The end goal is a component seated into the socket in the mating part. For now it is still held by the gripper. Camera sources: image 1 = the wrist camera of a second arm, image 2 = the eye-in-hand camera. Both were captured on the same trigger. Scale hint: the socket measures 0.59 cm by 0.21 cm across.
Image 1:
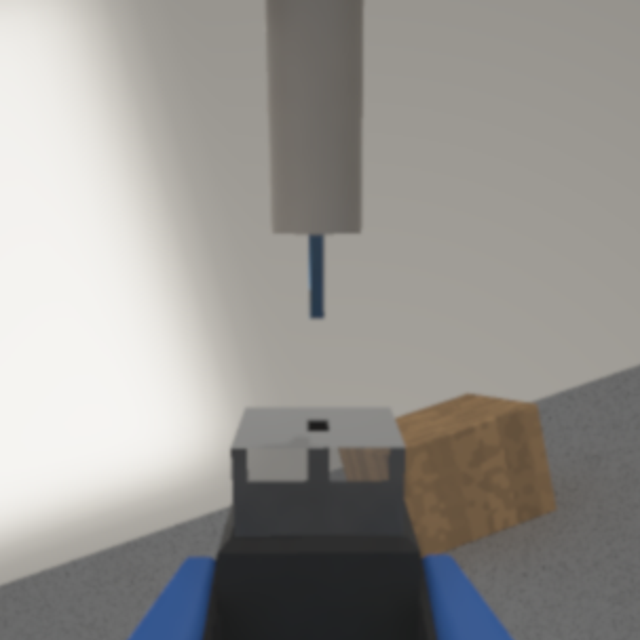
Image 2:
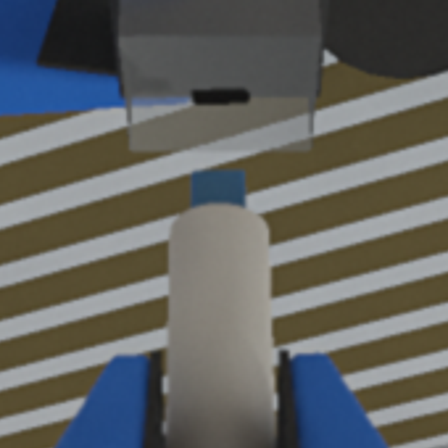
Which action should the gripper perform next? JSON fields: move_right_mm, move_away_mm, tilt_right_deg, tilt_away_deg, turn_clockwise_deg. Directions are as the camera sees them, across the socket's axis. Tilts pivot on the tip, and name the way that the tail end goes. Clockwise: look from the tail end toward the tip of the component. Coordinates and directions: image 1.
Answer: {"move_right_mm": 0.0, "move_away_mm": 0.3, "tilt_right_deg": 0, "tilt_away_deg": 0, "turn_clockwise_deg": 0}
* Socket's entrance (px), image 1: (317, 425)
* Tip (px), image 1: (316, 316)
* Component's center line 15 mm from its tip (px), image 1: (315, 134)
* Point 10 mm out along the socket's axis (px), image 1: (316, 317)
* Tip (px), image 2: (218, 174)
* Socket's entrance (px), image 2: (220, 96)
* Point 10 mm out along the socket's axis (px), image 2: (221, 173)
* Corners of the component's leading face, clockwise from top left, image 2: (191, 169), (245, 169), (245, 179), (191, 179)
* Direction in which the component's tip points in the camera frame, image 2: [-0.01, -0.88, 0.47]
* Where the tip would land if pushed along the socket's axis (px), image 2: (217, 96)
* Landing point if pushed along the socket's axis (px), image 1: (317, 426)
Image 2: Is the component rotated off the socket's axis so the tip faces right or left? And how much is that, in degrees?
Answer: 0 degrees
